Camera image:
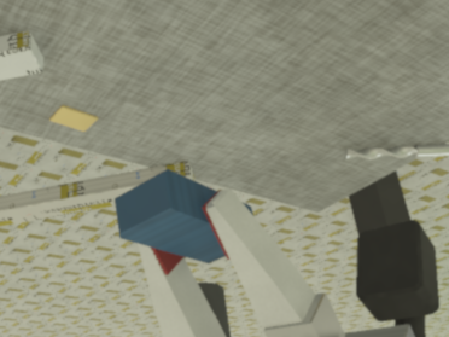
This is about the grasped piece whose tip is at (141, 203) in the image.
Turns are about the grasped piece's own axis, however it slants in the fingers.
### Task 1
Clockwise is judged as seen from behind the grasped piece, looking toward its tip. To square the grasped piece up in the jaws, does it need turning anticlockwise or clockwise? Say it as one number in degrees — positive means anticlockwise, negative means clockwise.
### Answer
+7.9
